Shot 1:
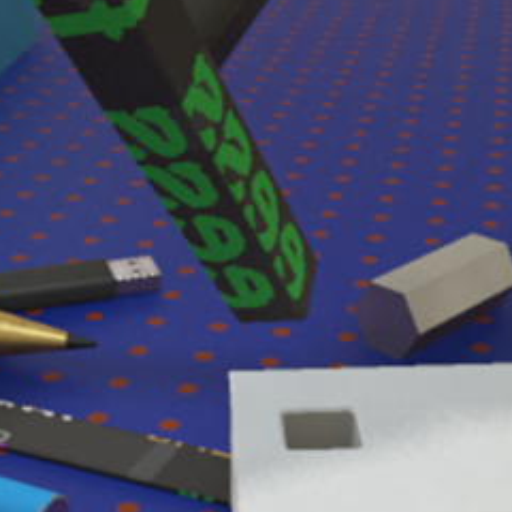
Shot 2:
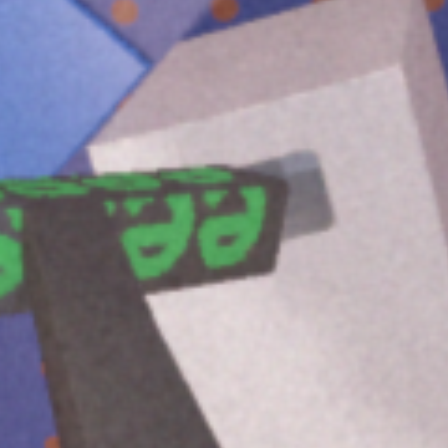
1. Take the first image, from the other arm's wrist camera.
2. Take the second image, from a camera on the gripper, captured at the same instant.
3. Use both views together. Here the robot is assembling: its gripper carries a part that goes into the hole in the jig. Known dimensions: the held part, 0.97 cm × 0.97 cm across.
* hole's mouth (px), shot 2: x=284, y=200
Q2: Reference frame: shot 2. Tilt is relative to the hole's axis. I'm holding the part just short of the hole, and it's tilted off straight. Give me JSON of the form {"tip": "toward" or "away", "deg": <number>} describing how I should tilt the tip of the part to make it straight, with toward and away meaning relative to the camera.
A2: {"tip": "toward", "deg": 2}
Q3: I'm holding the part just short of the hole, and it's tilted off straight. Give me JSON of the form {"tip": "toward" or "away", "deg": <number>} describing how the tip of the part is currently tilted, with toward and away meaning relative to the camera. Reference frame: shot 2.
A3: {"tip": "away", "deg": 2}
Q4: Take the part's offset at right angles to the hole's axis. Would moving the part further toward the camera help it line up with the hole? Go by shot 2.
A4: No
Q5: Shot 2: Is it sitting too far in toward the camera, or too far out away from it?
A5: Too far in toward the camera
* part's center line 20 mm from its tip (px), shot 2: x=101, y=235
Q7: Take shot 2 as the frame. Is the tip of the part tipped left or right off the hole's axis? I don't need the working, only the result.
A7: right
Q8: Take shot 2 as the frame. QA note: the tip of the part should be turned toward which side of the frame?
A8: Left
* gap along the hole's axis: 20.3 mm
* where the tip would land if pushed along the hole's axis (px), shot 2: x=275, y=152
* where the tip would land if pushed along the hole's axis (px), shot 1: x=277, y=427
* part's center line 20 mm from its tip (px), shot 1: x=221, y=193
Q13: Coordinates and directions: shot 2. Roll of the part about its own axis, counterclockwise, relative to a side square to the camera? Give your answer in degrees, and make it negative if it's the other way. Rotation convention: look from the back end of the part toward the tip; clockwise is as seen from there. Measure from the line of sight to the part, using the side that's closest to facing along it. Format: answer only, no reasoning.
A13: -18
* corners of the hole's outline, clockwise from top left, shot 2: x=231, y=170, x=315, y=149, x=336, y=229, x=253, y=249
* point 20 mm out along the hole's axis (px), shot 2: x=256, y=270
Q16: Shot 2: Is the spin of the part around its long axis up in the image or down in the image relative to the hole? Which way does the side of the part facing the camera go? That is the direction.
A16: down
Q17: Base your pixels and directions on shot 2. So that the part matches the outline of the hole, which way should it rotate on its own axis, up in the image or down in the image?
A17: up
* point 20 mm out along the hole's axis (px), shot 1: x=323, y=292
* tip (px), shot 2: x=245, y=218
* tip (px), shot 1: x=277, y=289
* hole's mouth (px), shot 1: x=321, y=428
